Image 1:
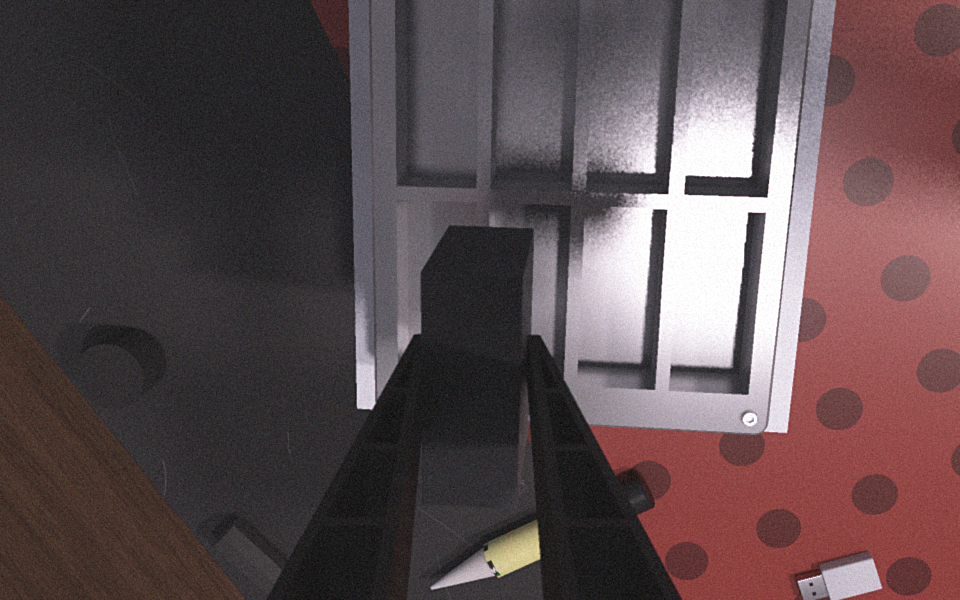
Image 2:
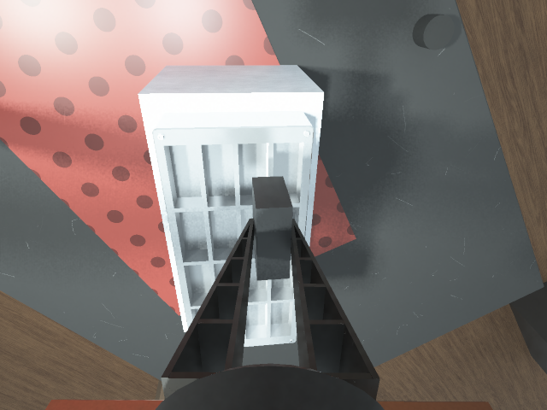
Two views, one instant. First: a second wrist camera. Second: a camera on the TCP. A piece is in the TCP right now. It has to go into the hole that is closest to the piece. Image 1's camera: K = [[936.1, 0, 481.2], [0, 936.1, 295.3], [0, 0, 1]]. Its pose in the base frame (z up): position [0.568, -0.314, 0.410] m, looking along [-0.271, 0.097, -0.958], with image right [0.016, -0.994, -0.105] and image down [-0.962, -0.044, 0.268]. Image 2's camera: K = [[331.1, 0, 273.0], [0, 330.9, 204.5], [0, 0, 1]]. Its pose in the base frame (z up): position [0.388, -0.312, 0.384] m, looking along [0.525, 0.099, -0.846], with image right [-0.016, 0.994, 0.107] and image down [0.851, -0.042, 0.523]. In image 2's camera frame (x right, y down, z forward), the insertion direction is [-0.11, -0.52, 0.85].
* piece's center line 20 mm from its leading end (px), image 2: (270, 227)
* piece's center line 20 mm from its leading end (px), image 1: (480, 360)
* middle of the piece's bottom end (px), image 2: (267, 210)
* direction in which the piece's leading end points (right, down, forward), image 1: [0.11, -0.30, 0.95]
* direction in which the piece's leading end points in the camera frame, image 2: [-0.11, -0.49, 0.86]
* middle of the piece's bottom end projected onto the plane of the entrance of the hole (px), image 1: (505, 281)

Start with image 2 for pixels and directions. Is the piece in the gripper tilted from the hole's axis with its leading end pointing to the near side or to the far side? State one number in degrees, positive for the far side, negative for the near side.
2

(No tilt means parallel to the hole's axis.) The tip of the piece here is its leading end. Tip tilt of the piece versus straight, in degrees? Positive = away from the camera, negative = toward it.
+2°
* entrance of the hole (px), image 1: (527, 296)
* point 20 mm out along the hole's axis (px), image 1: (523, 317)

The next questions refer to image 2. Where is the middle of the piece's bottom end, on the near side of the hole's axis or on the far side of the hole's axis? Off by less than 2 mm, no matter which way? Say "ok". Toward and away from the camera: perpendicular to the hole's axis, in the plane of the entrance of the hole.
far side

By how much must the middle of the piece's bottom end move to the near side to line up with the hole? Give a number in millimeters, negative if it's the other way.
5

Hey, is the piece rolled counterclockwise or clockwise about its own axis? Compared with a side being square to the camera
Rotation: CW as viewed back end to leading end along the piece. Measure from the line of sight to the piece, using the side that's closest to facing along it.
clockwise
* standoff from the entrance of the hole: 43 mm
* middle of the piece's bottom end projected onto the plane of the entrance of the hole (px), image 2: (262, 180)
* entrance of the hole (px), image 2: (253, 175)
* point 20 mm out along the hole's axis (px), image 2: (255, 188)
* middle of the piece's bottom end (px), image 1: (490, 328)

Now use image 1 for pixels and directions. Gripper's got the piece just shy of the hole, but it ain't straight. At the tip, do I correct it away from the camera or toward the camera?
Away

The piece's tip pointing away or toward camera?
toward
